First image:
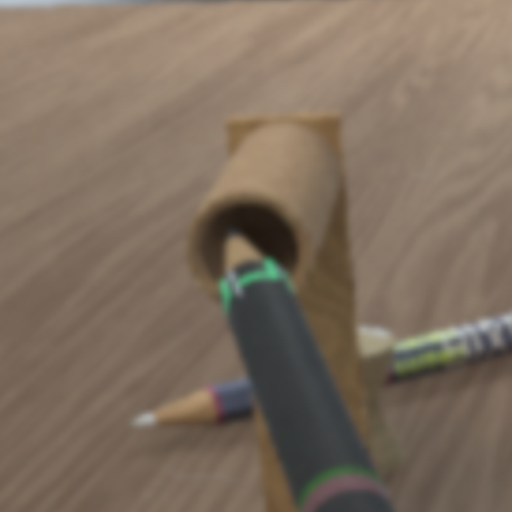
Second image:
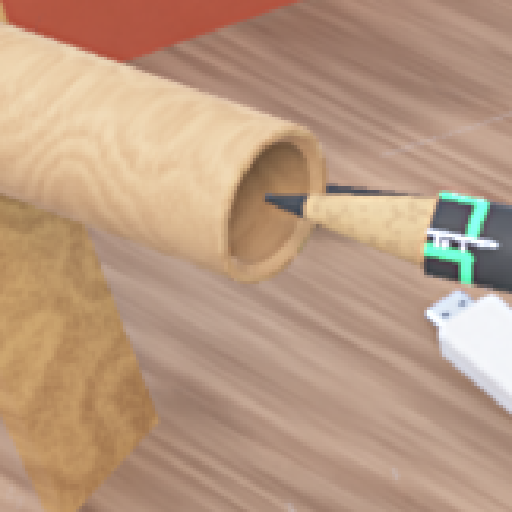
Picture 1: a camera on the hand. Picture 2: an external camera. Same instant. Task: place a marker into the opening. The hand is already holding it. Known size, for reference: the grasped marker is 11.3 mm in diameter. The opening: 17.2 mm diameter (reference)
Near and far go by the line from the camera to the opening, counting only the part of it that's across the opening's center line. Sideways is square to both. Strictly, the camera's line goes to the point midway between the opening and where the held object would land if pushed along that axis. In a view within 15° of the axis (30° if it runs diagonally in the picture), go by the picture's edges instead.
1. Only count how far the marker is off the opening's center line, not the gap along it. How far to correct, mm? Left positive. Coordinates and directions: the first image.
-4 mm
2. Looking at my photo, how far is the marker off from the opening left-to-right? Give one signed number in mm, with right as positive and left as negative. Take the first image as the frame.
-4 mm
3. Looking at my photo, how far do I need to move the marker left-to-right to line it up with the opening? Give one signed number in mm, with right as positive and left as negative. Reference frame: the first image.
+4 mm
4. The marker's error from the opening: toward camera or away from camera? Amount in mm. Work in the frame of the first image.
Toward camera, 2 mm.
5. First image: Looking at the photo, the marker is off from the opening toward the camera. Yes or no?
Yes
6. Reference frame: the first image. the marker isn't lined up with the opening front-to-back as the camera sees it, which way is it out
forward, toward the camera
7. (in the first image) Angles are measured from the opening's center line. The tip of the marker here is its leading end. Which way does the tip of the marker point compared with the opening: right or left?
Left
